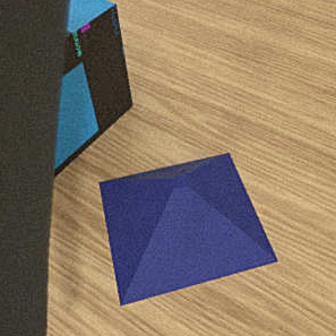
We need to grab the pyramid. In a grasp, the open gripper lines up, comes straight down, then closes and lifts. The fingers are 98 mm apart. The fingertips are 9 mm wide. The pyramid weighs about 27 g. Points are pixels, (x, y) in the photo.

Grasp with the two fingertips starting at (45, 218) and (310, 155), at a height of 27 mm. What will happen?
The fingers miss it, and close on air.
